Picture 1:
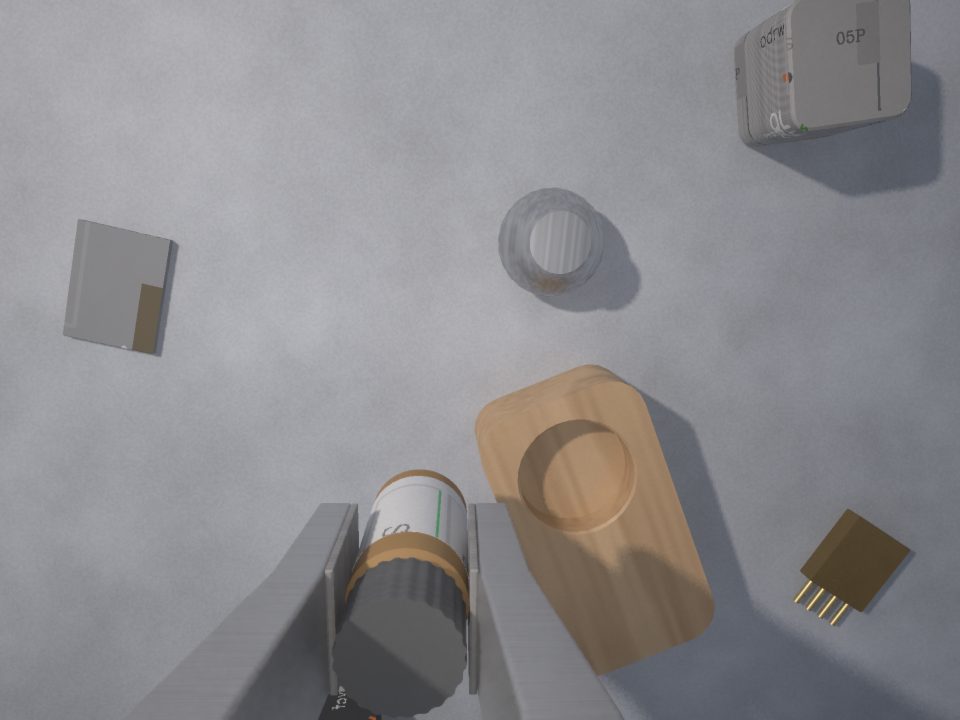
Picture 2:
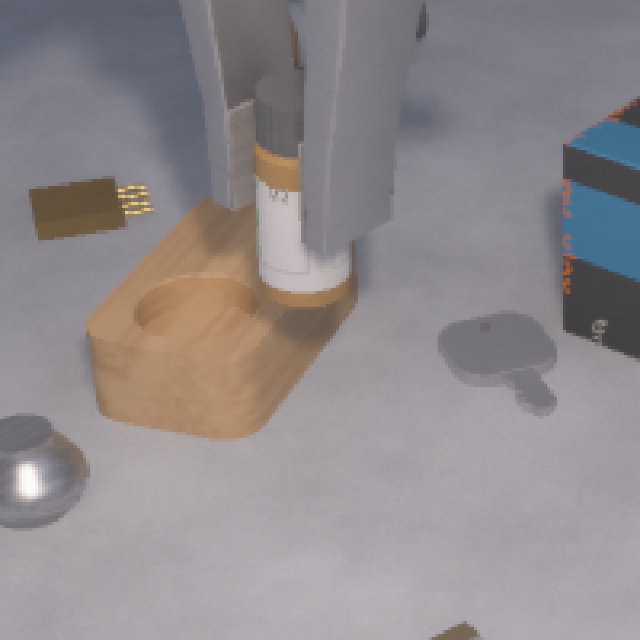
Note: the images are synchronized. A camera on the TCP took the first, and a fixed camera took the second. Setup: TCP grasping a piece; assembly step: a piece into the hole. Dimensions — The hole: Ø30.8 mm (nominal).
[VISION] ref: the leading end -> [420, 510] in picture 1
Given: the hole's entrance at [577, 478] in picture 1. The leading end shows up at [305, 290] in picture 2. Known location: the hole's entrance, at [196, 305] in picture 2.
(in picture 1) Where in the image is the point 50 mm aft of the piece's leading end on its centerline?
[400, 649]
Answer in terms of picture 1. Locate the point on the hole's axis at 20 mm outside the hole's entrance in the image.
[597, 508]
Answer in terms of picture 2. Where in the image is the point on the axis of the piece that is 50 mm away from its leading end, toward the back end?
[300, 98]
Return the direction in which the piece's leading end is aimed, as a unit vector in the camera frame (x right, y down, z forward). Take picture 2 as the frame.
[-0.04, 0.83, 0.56]
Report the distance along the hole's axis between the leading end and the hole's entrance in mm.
20.2 mm
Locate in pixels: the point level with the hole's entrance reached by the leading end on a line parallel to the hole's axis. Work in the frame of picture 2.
[311, 362]
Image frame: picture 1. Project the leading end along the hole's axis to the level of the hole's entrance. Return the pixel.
[421, 478]
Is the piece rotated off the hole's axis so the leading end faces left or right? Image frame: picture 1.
right
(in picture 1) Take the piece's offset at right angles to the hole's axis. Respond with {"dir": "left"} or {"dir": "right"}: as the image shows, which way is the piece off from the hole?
{"dir": "left"}
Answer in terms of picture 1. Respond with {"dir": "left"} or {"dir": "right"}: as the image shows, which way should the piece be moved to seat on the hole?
{"dir": "right"}
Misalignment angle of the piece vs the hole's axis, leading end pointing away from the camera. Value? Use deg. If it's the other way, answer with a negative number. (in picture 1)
0
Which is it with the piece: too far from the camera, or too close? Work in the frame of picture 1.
Too close to the camera, 12.2 mm.
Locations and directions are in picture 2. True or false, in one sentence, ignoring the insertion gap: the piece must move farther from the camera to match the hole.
True, it must move farther from the camera.
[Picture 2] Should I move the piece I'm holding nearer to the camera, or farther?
I should move it farther.
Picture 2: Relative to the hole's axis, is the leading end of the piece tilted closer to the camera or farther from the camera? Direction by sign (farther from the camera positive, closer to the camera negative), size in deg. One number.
1
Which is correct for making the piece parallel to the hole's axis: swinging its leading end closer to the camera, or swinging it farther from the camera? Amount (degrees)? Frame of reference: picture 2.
closer, 1°
